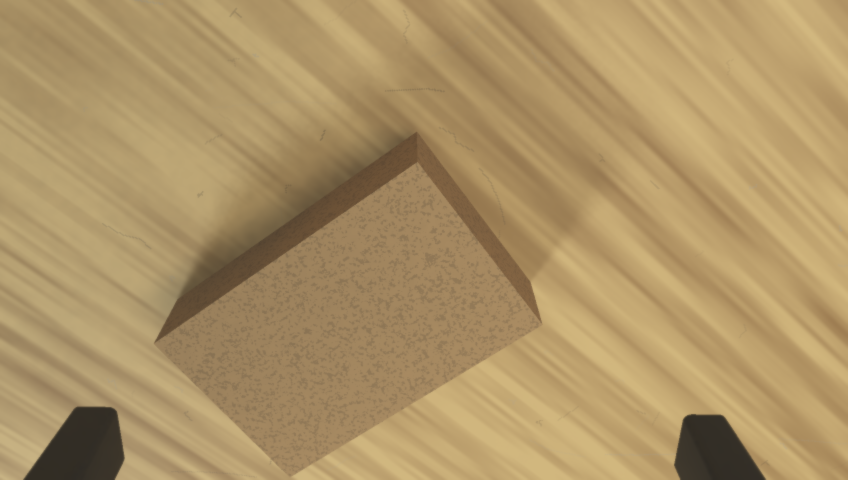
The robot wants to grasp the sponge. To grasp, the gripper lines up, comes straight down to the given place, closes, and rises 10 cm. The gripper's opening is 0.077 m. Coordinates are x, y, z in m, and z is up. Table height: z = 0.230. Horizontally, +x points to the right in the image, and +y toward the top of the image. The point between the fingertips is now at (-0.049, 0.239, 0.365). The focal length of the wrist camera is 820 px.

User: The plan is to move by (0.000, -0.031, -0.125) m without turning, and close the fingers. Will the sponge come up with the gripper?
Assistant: No

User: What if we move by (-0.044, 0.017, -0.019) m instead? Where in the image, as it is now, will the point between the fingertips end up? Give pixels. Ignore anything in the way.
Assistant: (107, 268)

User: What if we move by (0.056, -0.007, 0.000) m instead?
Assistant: (796, 475)

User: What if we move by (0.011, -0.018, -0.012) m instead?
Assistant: (469, 479)

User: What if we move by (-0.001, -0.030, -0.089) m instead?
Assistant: (404, 309)
